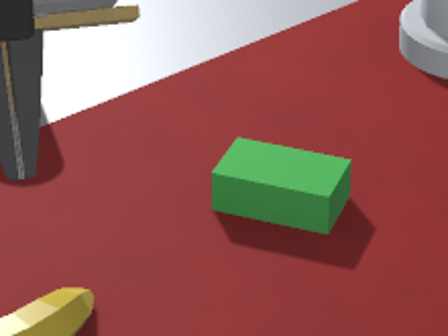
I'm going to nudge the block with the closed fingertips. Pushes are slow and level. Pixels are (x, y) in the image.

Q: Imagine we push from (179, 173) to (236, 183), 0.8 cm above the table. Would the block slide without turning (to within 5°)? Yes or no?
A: Yes

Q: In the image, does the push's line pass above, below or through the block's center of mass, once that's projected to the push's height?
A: Through it
